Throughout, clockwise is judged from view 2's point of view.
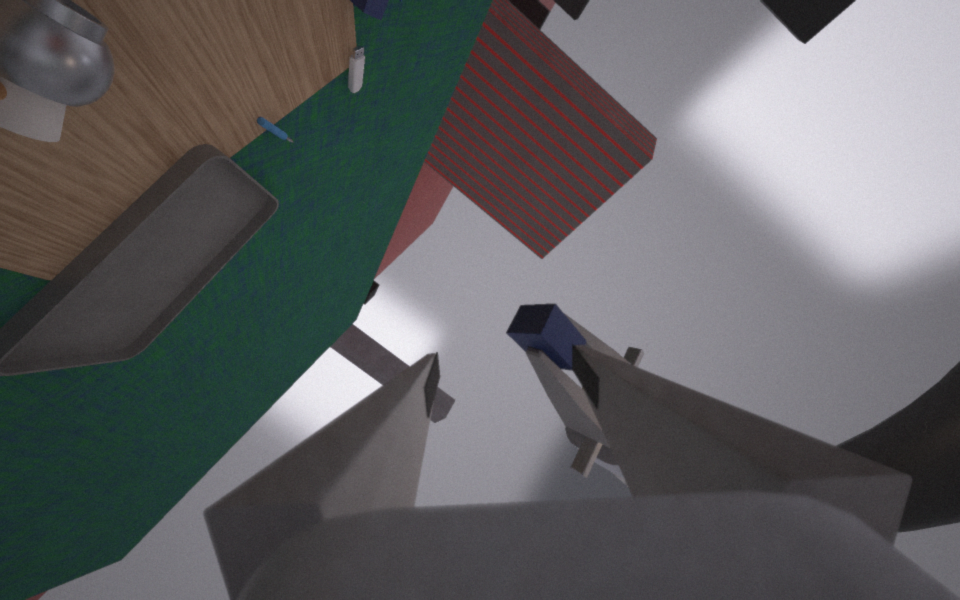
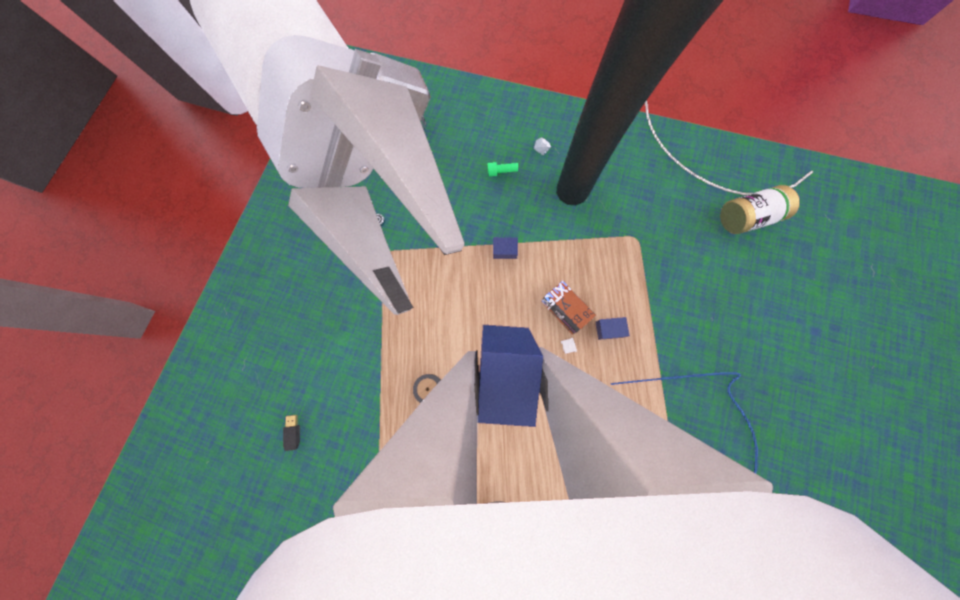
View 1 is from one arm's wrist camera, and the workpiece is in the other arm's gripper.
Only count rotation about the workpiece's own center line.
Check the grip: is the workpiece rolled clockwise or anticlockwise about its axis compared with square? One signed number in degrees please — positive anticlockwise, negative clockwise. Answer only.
-8
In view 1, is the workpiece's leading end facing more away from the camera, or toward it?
toward
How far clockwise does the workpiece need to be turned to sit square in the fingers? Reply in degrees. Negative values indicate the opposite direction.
-8
